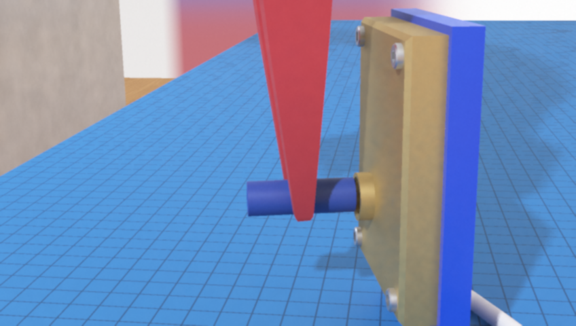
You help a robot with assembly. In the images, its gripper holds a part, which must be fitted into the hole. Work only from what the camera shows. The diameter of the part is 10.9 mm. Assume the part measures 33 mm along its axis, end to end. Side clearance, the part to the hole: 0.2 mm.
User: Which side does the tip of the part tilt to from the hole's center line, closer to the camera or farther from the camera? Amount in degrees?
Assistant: 0°
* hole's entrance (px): (356, 196)
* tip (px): (353, 194)
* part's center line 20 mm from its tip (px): (289, 197)
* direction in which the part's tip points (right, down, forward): [0.99, -0.04, 0.10]
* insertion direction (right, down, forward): [0.99, -0.04, 0.09]
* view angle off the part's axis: 80°
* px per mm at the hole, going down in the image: 3.2
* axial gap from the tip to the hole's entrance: 0.7 mm
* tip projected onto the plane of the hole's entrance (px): (355, 194)
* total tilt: 0°
